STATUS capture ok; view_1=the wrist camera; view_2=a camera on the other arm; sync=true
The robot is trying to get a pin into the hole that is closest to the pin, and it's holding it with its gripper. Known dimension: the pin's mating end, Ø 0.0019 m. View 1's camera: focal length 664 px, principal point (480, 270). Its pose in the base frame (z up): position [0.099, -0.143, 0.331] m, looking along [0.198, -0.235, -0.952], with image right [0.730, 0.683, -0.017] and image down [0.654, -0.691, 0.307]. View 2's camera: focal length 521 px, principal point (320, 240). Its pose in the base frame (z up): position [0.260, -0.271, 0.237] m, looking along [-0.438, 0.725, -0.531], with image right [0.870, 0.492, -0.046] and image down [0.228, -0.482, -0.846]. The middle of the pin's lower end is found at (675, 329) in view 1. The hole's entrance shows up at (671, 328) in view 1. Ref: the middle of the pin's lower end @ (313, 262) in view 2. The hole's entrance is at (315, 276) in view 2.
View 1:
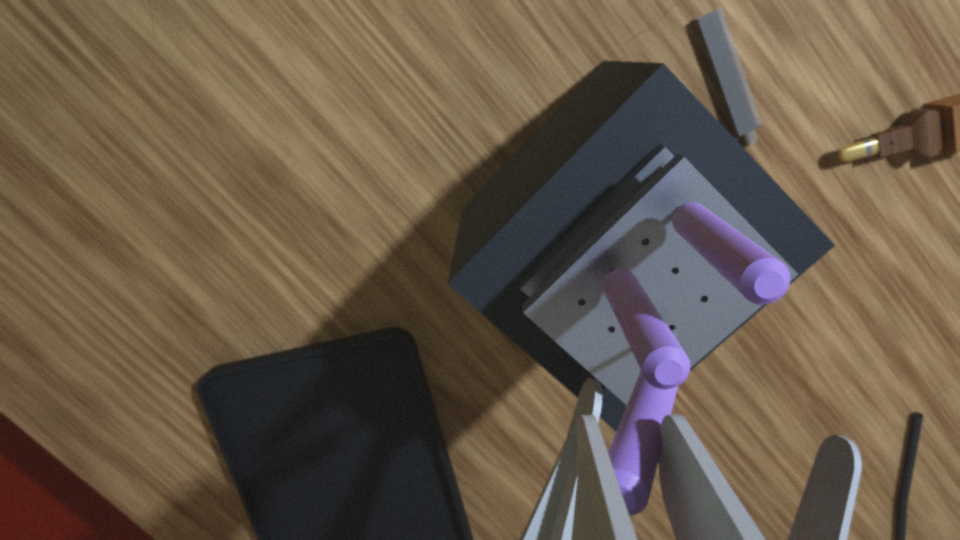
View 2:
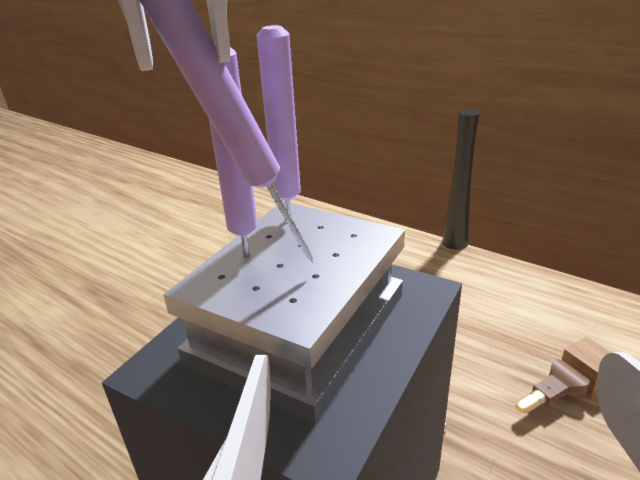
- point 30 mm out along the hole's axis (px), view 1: (701, 373)
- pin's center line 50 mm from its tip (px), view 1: (649, 407)
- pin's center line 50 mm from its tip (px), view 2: (231, 118)
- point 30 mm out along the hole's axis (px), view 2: (310, 186)
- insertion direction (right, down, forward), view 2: [0.05, 0.85, 0.53]
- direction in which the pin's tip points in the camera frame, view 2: [0.39, 0.74, 0.55]
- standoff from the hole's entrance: 4 mm
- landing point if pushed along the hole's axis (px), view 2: (313, 274)
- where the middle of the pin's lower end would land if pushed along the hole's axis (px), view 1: (671, 324)
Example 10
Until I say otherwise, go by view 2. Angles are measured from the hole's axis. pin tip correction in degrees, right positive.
-21
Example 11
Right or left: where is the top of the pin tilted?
left
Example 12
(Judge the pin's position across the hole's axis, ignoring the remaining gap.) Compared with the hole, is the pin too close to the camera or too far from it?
Too far
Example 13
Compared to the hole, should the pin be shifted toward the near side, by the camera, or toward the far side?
Toward the near side, 1 mm.
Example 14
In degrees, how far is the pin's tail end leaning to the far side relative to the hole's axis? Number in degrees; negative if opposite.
-4
